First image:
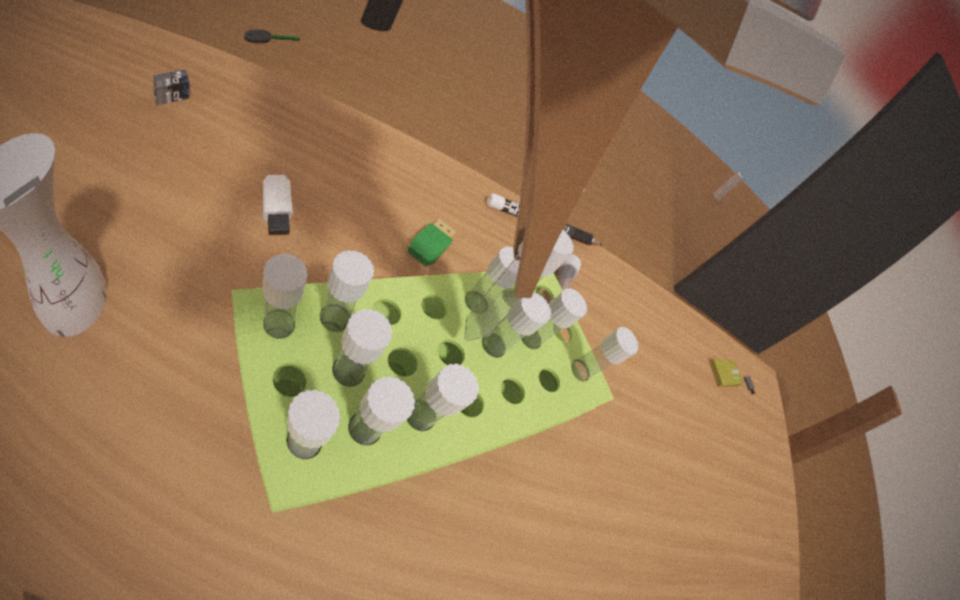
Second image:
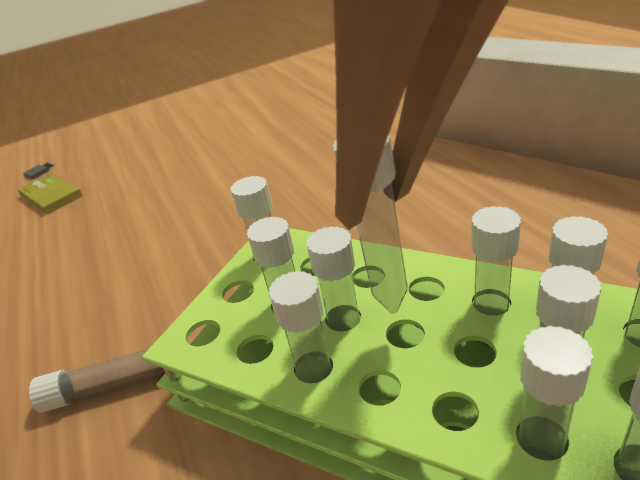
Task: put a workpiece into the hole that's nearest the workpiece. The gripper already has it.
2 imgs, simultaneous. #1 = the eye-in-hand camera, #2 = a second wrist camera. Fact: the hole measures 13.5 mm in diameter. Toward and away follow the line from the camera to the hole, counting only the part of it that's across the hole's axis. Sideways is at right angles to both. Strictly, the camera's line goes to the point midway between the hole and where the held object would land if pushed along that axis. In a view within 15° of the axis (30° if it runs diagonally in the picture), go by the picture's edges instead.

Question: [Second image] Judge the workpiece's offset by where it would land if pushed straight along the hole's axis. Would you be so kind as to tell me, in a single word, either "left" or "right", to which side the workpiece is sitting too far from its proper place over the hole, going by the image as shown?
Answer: left
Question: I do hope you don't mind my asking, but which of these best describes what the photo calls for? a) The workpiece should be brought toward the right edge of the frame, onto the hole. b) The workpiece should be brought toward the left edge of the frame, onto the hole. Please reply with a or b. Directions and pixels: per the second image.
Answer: a
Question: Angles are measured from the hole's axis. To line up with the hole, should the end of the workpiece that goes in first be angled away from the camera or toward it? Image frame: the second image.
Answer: toward
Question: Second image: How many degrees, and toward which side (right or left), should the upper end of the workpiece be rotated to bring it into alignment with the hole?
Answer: 3° to the right
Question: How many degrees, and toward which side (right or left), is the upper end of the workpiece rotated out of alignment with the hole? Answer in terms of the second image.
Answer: 3° to the left
